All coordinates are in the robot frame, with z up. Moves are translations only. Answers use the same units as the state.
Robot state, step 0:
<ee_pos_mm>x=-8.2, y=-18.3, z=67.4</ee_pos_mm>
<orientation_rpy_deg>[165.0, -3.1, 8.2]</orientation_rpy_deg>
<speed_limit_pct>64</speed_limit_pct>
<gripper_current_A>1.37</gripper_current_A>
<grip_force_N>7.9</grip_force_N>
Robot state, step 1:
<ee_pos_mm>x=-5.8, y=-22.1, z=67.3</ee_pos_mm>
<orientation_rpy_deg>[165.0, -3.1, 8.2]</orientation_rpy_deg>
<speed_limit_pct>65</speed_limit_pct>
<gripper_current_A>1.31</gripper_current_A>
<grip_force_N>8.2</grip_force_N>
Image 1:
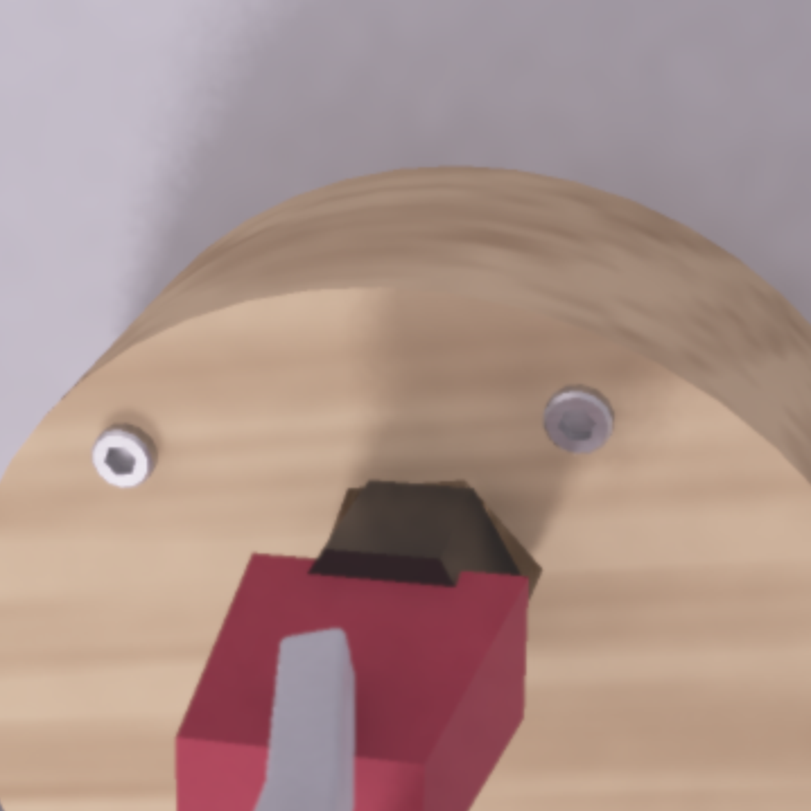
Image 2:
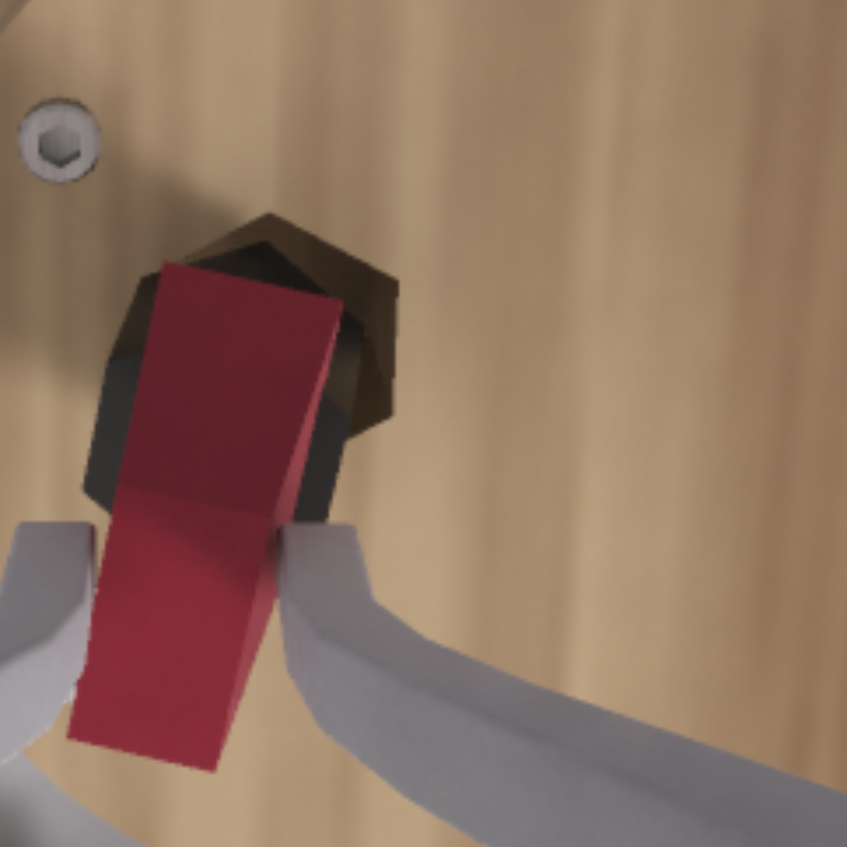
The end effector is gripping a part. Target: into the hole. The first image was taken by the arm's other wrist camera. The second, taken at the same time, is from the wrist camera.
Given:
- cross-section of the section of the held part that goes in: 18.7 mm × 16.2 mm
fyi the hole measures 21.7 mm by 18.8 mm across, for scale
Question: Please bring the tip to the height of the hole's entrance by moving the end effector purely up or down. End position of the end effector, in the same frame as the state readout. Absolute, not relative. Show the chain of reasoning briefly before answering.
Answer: Now at x=-5.8, y=-22.1, z=67.3
Move by x=0.0, y=0.0, z=-1.6
x: -5.8 + 0.0 = -5.8
y: -22.1 + 0.0 = -22.1
z: 67.3 - 1.6 = 65.7
Answer: x=-5.8, y=-22.1, z=65.7
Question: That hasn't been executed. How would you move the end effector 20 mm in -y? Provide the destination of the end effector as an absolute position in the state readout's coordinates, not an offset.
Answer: x=-5.8, y=-42.1, z=67.3
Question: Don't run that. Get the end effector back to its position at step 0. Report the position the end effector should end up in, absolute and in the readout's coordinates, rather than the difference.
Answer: x=-8.2, y=-18.3, z=67.4
